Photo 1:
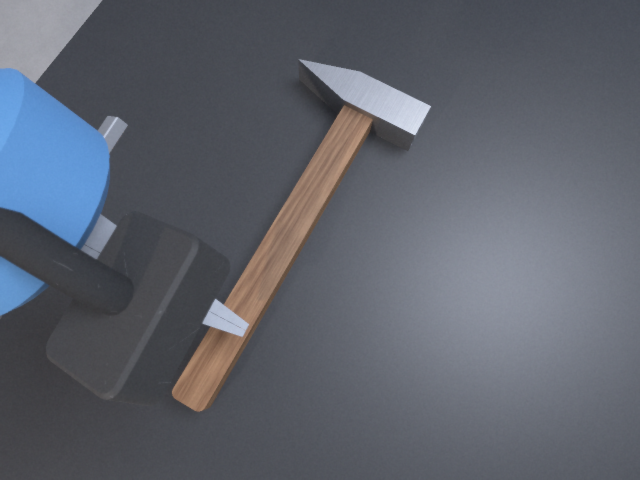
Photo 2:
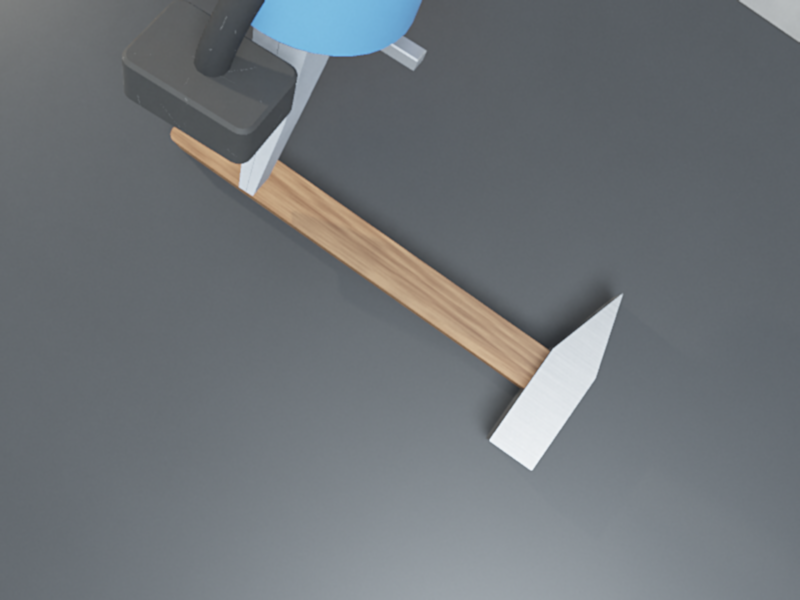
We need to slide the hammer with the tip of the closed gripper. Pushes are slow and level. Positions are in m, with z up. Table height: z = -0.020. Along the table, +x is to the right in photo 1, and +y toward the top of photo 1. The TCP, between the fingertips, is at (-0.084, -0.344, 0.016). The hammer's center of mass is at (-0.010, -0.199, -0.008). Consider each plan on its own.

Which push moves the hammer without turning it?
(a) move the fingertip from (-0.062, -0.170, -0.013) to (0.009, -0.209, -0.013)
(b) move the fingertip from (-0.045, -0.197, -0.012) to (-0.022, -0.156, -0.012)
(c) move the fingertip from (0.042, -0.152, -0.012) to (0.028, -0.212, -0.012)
(a)
